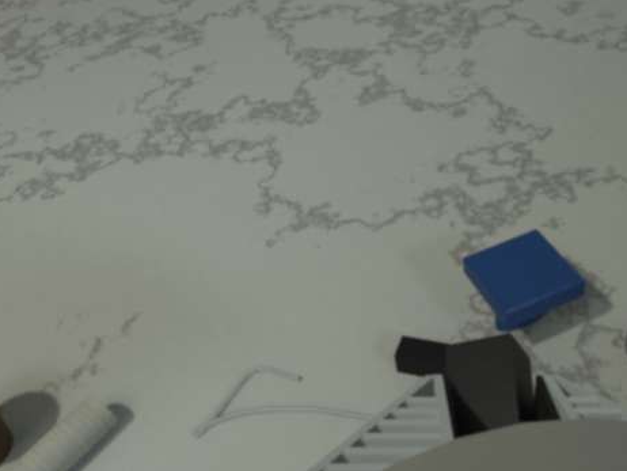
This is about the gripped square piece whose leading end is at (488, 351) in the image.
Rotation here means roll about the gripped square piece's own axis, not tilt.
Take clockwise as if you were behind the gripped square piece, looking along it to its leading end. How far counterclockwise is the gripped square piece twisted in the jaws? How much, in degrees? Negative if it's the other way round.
25

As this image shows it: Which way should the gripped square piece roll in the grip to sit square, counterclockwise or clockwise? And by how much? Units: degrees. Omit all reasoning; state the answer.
clockwise, 25°
